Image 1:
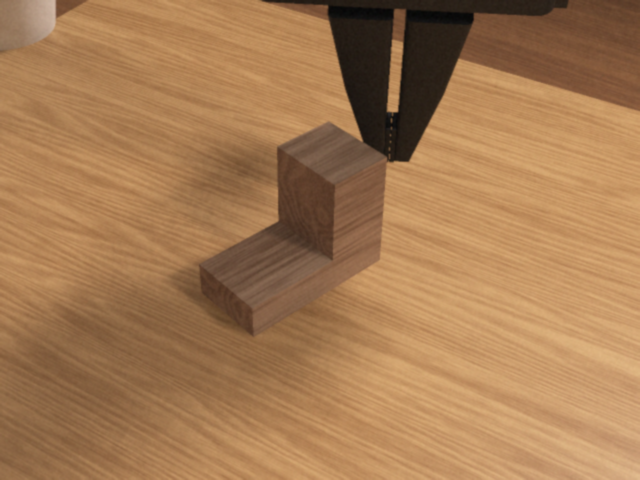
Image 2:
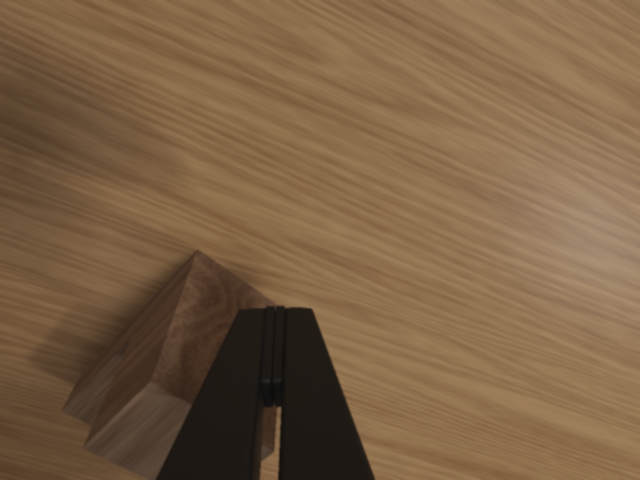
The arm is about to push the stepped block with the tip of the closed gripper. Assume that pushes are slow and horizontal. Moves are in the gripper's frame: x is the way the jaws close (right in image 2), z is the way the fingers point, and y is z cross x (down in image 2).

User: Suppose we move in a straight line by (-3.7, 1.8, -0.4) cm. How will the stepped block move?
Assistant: It slides, and turns counterclockwise by about 35° (seen from above).

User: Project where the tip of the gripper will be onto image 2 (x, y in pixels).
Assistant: (147, 373)

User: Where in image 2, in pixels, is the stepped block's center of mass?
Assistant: (182, 372)
